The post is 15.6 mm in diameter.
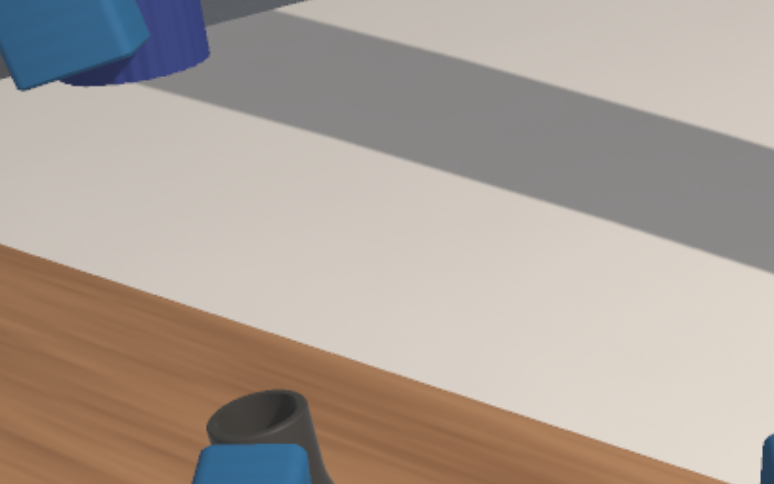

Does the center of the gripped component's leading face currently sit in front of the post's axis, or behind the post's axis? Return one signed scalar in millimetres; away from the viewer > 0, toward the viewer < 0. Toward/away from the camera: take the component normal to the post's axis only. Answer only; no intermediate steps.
3.1
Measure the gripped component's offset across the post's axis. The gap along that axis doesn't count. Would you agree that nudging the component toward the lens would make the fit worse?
No
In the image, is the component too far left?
Yes
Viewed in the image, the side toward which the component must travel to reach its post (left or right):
Right
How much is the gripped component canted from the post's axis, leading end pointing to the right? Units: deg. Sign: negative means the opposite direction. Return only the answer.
-4
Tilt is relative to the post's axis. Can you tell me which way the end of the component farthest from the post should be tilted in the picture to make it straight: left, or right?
Left
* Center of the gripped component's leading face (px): (135, 65)
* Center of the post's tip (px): (256, 413)
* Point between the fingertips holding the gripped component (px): (118, 37)
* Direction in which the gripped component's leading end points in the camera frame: [0.11, 0.93, 0.36]
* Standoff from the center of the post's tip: 54.7 mm
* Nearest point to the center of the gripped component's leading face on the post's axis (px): (160, 64)
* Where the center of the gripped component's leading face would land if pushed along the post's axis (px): (232, 411)
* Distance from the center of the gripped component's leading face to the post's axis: 4.6 mm
